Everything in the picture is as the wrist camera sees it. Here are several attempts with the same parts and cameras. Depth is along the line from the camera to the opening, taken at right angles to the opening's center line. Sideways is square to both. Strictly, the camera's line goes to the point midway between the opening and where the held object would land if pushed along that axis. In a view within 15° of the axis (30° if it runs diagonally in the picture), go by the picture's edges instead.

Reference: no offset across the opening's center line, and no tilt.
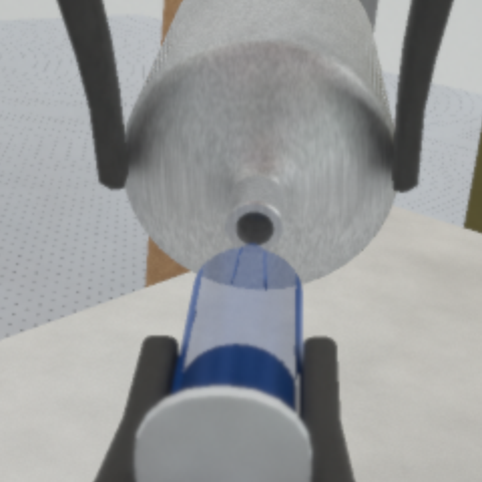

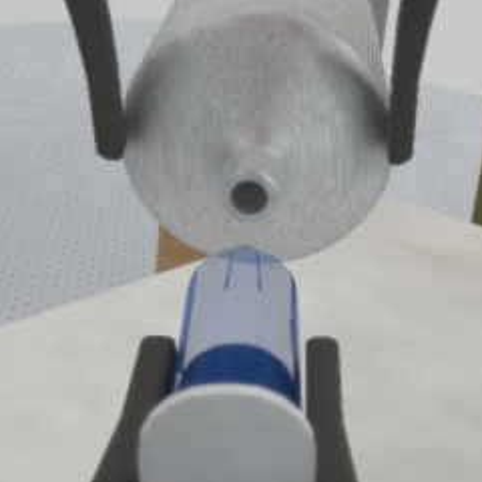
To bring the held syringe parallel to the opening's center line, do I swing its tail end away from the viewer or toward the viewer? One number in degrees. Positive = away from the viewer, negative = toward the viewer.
1
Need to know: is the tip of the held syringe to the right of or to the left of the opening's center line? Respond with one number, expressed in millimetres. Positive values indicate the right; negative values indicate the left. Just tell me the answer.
0.8
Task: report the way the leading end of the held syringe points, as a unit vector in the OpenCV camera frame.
[-0.02, -0.45, 0.89]

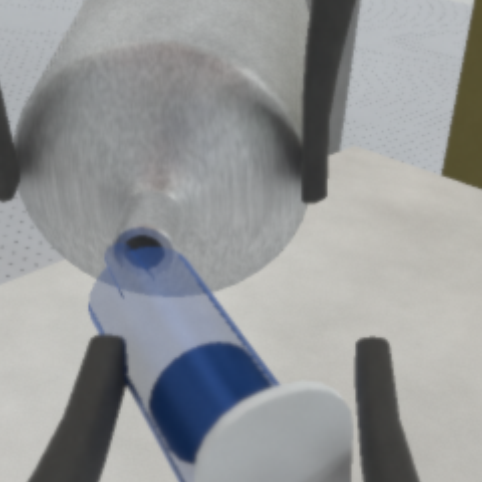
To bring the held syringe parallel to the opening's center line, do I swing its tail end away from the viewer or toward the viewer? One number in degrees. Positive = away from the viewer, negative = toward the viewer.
10
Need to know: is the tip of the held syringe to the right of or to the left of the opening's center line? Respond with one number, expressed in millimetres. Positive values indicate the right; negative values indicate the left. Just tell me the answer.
-4.0
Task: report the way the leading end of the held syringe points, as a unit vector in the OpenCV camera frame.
[-0.46, -0.46, 0.76]

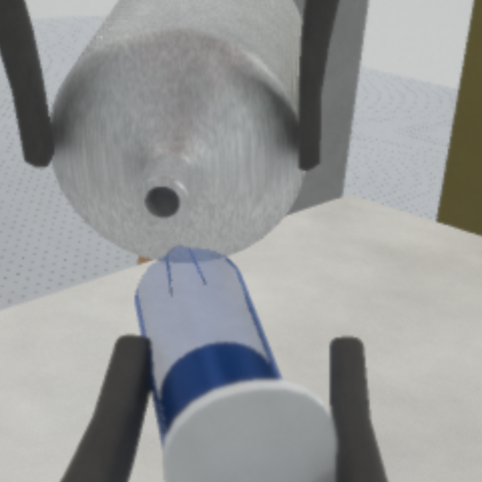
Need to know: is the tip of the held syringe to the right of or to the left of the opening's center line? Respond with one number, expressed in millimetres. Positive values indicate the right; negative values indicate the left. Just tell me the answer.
5.6
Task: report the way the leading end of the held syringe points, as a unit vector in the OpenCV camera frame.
[-0.25, -0.45, 0.86]

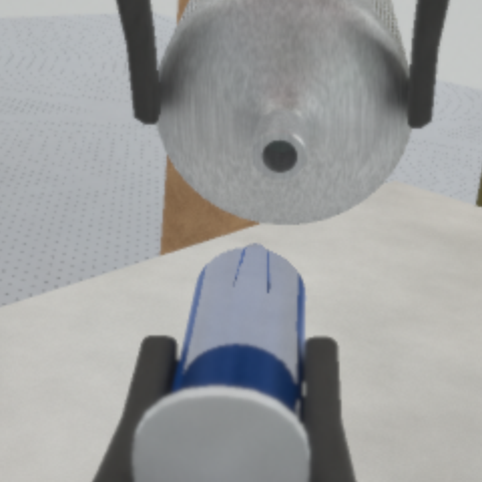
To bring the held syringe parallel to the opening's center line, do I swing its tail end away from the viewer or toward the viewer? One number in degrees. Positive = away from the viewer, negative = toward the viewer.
0
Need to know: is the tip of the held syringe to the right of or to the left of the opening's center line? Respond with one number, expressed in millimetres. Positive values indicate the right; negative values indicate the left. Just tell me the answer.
-2.5
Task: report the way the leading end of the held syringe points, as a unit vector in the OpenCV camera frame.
[0.02, -0.46, 0.89]

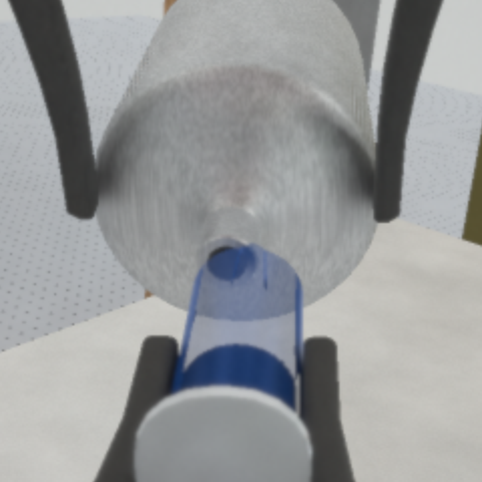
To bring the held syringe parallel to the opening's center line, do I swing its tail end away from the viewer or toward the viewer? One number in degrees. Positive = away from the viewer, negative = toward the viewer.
0
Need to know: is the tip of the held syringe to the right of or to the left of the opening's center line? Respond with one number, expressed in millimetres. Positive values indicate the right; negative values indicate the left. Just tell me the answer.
4.1
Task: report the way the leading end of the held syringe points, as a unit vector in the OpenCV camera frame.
[0.00, -0.46, 0.89]

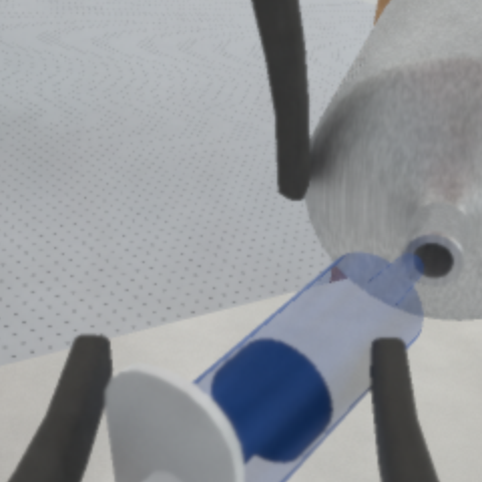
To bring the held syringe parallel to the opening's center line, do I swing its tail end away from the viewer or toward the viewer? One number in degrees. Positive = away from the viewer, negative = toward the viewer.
-4
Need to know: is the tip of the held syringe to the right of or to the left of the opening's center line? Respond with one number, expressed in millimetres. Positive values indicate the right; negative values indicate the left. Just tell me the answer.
-3.3
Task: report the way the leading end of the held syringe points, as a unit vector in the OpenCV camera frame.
[0.55, -0.41, 0.73]

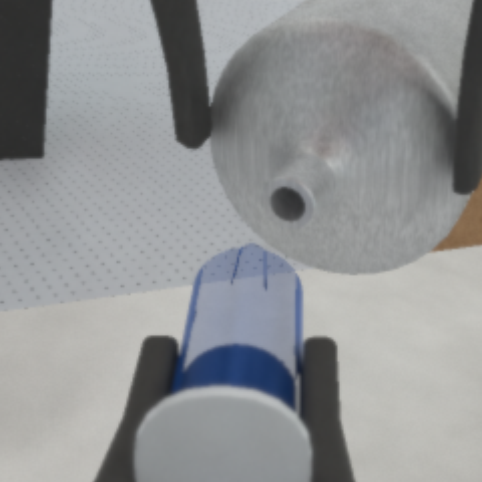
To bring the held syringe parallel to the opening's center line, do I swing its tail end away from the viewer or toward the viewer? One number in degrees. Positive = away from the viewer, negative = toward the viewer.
13
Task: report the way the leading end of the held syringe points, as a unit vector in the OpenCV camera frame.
[0.00, -0.46, 0.89]
